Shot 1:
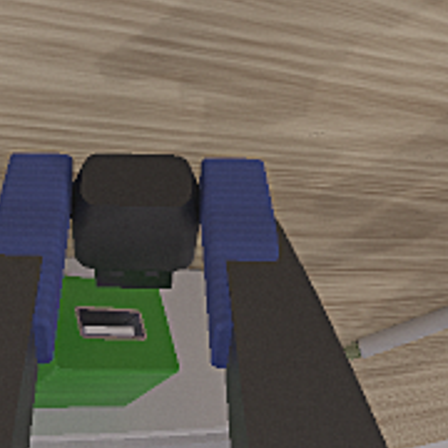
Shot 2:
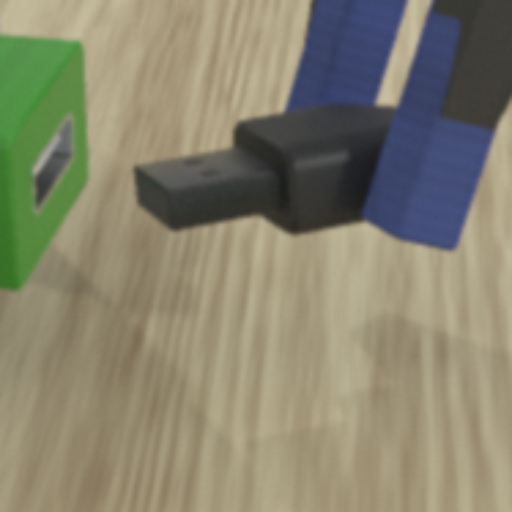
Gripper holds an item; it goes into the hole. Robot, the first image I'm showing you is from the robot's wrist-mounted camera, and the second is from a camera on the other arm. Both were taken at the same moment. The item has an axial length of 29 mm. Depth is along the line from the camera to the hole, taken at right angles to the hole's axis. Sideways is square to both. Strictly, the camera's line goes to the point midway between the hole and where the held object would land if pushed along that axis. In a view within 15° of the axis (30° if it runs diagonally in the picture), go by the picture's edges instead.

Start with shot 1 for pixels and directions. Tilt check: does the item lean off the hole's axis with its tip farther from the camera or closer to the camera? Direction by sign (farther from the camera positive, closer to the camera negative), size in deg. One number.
28
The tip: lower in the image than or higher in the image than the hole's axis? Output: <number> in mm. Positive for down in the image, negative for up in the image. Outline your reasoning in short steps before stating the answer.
Tip at [133, 276], hole at [111, 323]
Gap along the axis ≈ 10.0 mm
Pushed straight in, it lands at [101, 304]
Its miss has a component of 21.3 px up in the image
Scale that way ≈ 5.99 px/mm
Offset = 21.3 / 5.99 = 3.6 mm
So: -3.6
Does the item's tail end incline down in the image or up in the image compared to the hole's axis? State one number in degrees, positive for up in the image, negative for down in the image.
18
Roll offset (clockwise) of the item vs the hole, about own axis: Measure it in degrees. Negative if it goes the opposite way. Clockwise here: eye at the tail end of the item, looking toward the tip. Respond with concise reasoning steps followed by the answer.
Across its tip, its midline runs from [96, 275] to [171, 277]
Matched to the hole, that would run from [96, 283] to [170, 268]
So it's rolled about 14° clockwise
So: 14
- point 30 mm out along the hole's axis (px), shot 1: [222, 232]
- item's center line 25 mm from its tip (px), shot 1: [136, 195]
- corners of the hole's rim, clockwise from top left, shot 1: [77, 308], [138, 312], [144, 337], [82, 335]
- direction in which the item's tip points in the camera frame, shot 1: [-0.03, 0.52, 0.85]
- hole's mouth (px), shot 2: [53, 162]
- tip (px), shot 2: [151, 198]
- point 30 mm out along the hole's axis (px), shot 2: [345, 192]
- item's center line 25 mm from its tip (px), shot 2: [376, 155]
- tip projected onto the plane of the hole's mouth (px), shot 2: [58, 188]
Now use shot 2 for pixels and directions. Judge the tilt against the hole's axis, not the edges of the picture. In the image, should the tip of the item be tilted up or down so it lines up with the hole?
up
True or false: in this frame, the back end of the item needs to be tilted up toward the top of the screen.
False
